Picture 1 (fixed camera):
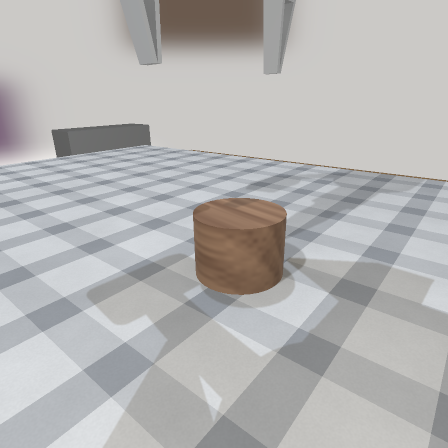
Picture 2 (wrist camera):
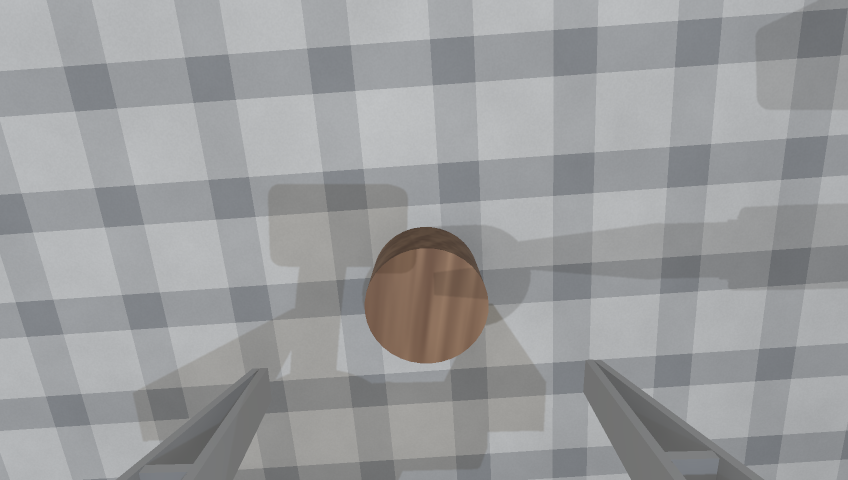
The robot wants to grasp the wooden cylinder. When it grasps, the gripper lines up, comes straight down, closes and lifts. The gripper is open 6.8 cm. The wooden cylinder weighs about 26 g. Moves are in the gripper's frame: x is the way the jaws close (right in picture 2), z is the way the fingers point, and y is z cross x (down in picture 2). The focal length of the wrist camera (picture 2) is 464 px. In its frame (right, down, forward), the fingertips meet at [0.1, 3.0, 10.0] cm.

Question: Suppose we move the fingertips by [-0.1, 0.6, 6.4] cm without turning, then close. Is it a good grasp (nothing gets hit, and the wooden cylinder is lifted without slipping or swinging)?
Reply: Yes

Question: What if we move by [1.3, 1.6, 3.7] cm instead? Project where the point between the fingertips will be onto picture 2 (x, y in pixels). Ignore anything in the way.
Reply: [469, 357]

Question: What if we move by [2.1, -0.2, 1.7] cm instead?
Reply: [509, 334]

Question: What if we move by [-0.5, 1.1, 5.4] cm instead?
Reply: [411, 319]

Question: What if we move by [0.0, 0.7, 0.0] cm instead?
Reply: [427, 406]
